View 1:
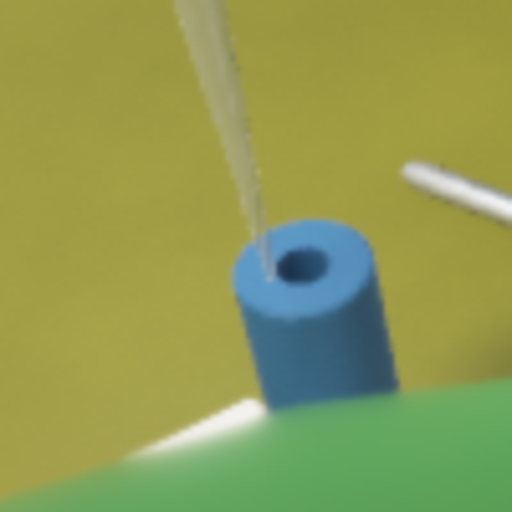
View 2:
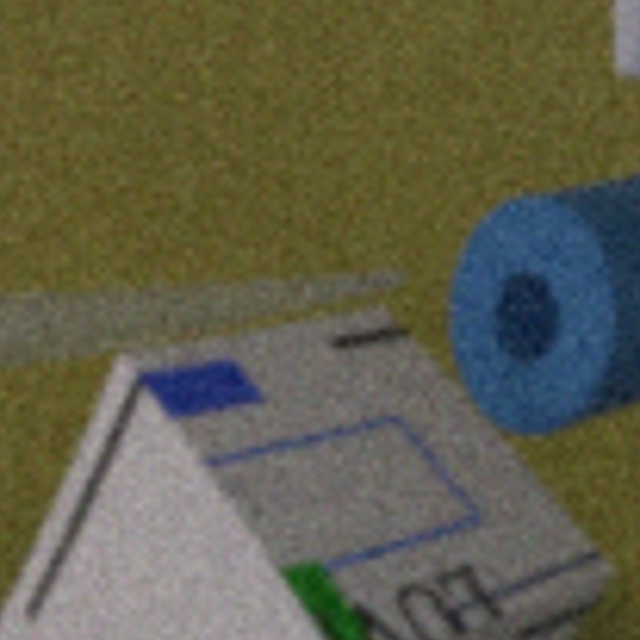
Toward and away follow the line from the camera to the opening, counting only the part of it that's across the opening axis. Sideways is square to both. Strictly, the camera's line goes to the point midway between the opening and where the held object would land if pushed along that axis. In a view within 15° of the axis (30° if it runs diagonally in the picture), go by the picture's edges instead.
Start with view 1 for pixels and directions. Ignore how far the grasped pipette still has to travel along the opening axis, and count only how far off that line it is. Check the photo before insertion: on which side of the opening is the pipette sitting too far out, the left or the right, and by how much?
The left, 3.5 mm

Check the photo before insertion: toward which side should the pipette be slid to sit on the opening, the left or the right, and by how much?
The right, 3.5 mm

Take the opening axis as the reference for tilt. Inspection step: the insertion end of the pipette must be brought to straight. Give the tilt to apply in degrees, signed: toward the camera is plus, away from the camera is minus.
2.0°

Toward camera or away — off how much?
7.1 mm toward the camera.
